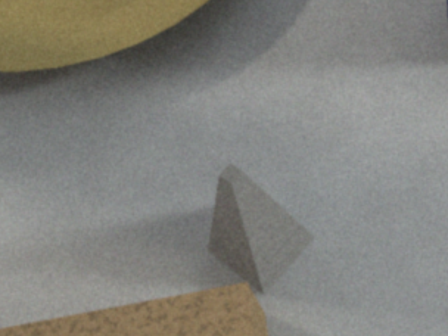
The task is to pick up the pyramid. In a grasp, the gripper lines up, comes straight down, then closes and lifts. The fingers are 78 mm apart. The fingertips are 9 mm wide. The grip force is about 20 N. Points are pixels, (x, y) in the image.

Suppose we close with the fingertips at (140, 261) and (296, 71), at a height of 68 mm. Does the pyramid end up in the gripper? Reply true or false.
false
